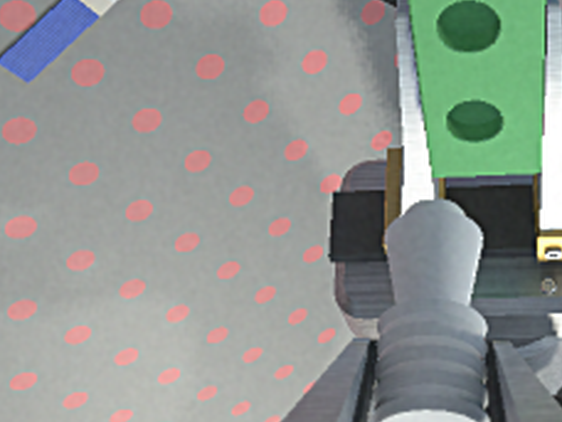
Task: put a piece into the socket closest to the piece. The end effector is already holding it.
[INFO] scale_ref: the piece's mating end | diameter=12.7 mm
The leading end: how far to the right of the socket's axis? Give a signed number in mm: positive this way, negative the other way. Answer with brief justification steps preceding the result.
Leading end at [434, 217], socket at [474, 122]
Gap along the axis ≈ 29.6 mm
Pushed straight in, it lands at [436, 113]
Its miss has a component of 37.8 px to the left
Scale that way ≈ 4.47 px/mm
Offset = 37.8 / 4.47 = 8.5 mm
So: -8.5

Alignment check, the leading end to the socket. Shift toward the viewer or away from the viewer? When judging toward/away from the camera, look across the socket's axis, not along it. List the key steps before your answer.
Leading end at [434, 217], socket at [474, 122]
Gap along the axis ≈ 29.6 mm
Pushed straight in, it lands at [436, 113]
Its miss has a component of 8.7 px toward the viewer
Scale that way ≈ 3.2 px/mm
Offset = 8.7 / 3.2 = 2.7 mm
So: Away
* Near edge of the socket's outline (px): [474, 101]
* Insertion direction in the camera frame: [0.02, -0.77, 0.64]
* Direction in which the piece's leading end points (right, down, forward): [0.02, -0.77, 0.64]
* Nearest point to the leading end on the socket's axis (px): [475, 226]
